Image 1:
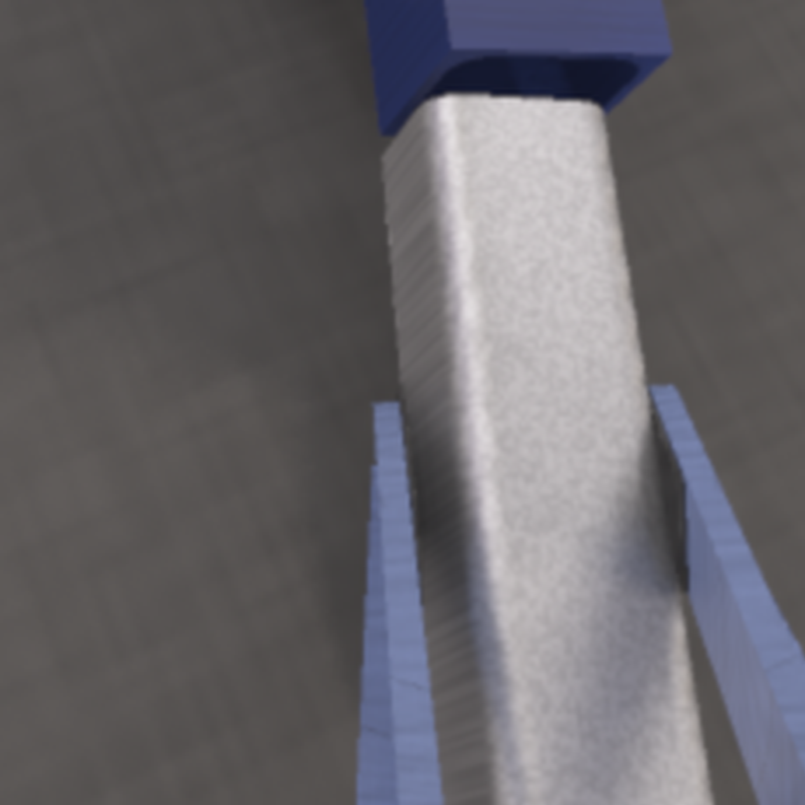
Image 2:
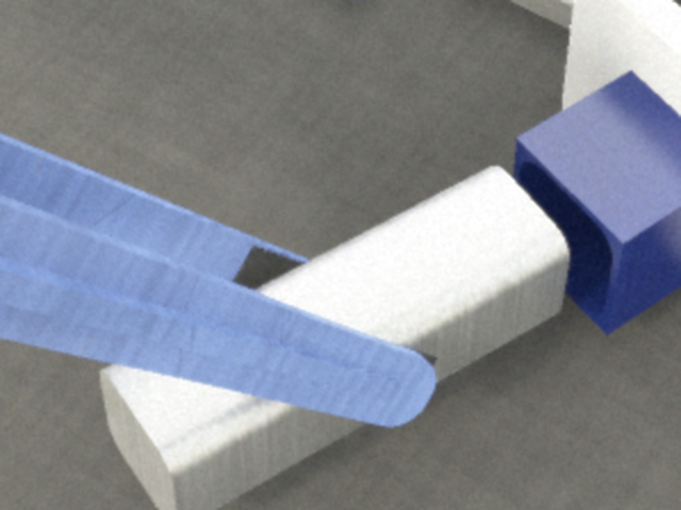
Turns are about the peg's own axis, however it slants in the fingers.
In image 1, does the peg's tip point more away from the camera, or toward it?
away
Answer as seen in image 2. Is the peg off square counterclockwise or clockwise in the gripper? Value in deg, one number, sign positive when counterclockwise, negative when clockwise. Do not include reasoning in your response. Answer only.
-17
